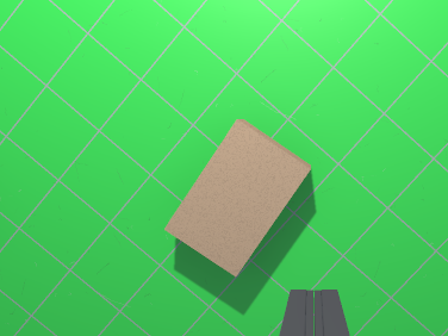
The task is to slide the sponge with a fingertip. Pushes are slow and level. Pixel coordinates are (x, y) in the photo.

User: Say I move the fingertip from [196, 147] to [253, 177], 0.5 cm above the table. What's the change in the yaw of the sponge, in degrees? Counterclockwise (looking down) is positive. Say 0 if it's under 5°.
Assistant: -29
